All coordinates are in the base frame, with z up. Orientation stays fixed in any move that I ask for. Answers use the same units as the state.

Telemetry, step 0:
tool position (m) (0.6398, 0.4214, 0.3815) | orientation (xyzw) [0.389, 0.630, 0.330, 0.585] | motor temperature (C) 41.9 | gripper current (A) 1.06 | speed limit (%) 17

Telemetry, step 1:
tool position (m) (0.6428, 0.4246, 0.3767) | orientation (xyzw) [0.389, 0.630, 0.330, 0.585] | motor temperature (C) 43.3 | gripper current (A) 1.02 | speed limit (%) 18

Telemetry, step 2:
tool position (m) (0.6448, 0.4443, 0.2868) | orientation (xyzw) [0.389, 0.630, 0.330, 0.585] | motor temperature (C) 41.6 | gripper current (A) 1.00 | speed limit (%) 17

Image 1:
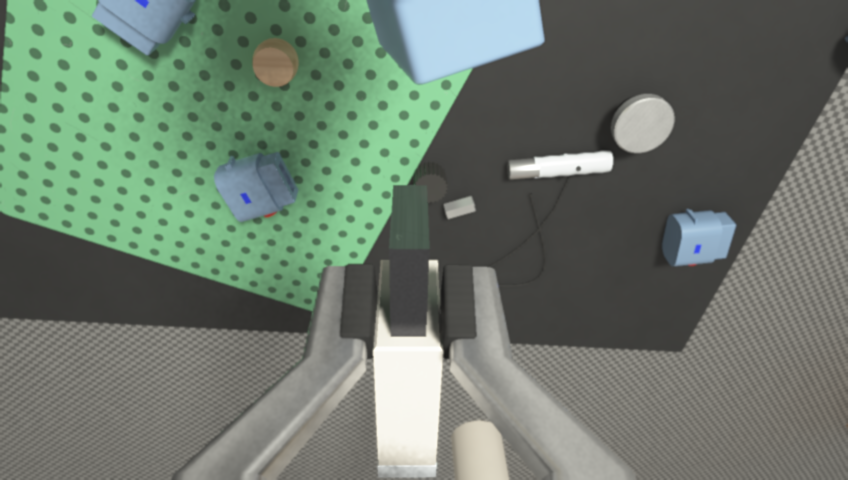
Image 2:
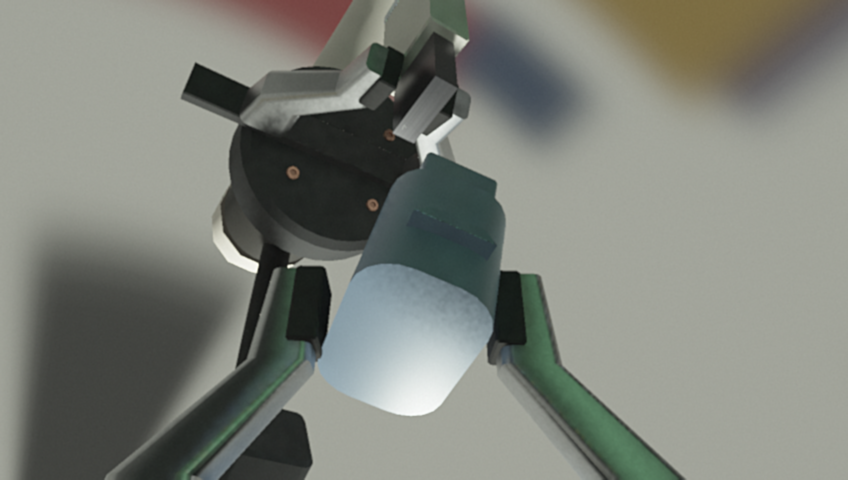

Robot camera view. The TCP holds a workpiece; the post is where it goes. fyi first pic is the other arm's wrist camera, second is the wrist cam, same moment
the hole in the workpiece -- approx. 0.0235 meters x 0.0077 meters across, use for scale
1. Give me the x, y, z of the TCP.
(0.6448, 0.4443, 0.2868)

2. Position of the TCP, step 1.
(0.6428, 0.4246, 0.3767)

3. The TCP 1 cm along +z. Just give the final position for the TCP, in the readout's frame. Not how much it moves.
(0.6448, 0.4443, 0.2968)

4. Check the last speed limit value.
17%
